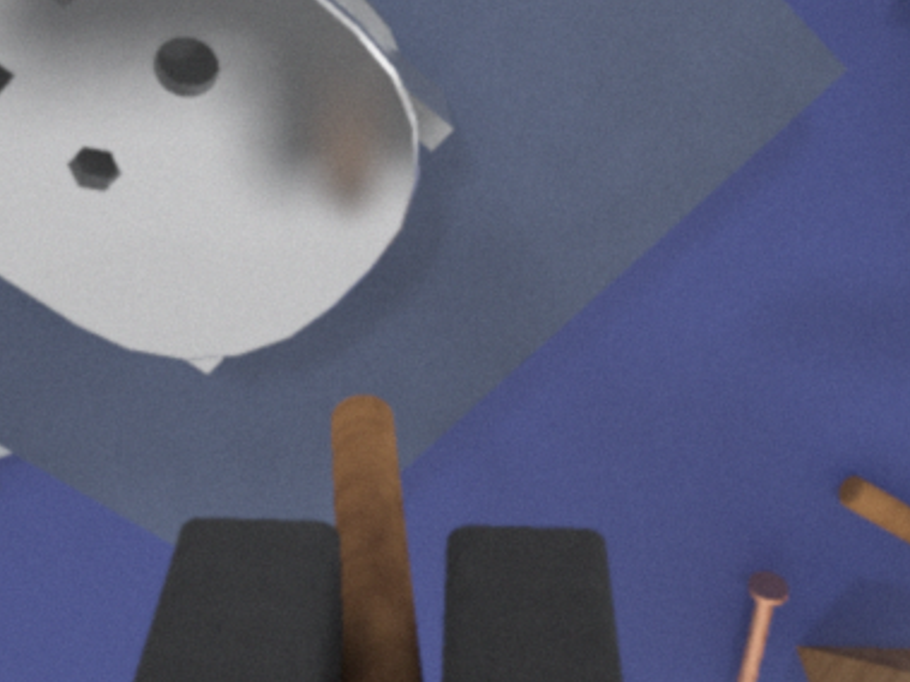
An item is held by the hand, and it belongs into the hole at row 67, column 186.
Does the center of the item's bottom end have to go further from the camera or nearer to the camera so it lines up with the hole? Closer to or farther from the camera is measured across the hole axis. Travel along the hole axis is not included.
Nearer
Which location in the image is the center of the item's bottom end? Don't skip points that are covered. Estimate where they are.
(361,416)
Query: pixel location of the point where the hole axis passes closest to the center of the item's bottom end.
(158,165)
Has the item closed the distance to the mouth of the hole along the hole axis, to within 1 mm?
No
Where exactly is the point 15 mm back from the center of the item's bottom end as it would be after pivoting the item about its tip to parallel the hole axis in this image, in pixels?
(368,546)
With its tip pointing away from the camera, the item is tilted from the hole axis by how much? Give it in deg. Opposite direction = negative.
0
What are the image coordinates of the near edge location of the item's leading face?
(364,395)
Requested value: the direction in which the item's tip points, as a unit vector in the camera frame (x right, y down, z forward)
[-0.13, -0.46, 0.88]
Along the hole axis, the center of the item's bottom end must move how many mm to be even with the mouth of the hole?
20 mm
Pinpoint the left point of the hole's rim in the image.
(153,64)
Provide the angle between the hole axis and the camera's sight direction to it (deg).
22
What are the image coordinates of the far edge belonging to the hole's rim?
(185,97)
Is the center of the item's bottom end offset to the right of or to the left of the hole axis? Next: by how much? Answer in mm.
17 mm right
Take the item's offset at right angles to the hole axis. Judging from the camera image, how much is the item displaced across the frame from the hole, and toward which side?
17 mm toward the right
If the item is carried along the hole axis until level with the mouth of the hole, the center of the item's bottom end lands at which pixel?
(355,290)
